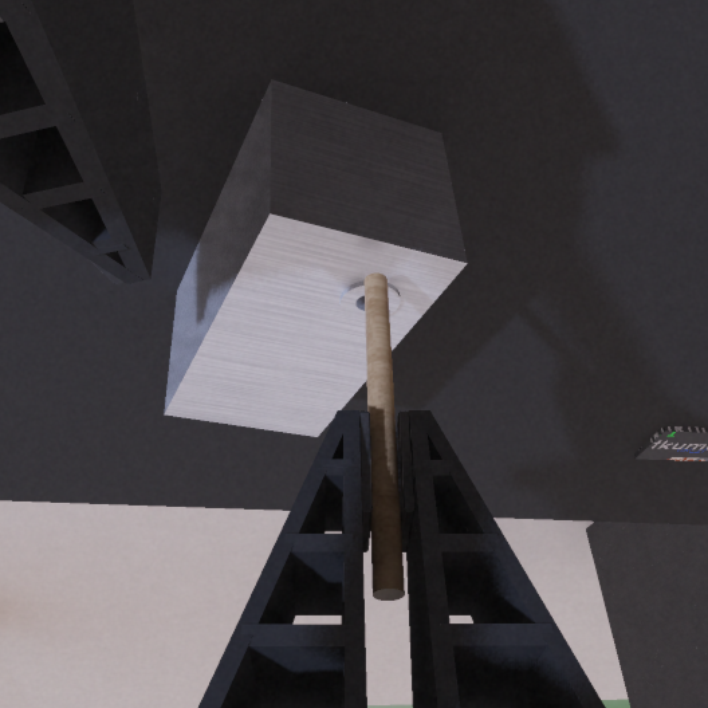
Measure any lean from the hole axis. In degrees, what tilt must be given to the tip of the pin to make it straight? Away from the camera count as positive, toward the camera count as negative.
-5°
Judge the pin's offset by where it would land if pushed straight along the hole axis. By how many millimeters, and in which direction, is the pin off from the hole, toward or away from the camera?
13 mm toward the camera
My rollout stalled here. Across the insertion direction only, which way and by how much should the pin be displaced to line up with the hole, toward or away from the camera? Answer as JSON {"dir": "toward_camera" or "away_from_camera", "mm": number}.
{"dir": "away_from_camera", "mm": 13}
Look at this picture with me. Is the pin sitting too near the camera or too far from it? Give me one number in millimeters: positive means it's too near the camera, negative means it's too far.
+13 mm
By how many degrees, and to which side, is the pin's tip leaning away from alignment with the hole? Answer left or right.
3 degrees, right
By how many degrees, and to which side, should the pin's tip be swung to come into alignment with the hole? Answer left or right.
3 degrees, left
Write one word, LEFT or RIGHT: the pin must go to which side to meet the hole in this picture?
LEFT
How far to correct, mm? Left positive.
1 mm
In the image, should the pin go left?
Yes
